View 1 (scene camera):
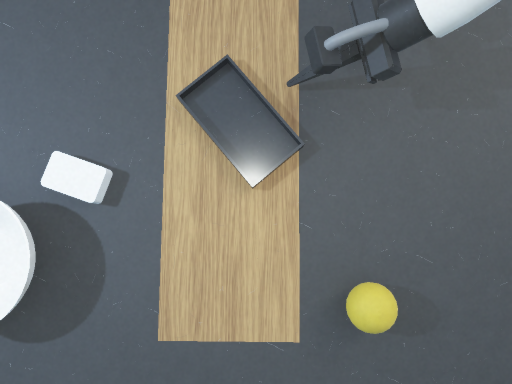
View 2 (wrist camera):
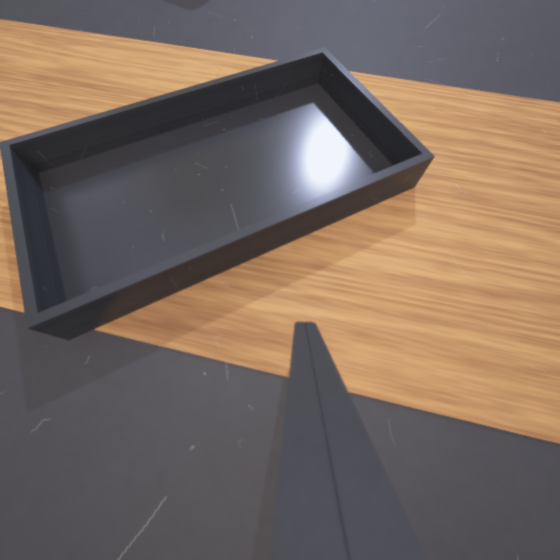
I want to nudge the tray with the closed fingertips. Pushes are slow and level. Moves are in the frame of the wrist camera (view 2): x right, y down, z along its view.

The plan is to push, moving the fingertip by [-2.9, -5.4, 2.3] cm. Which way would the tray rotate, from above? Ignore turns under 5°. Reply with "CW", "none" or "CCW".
none

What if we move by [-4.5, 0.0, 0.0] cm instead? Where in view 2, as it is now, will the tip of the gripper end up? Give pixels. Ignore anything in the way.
[185, 325]

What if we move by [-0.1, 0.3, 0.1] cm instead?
[300, 332]

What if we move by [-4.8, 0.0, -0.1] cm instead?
[175, 325]

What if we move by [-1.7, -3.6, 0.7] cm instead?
[259, 233]
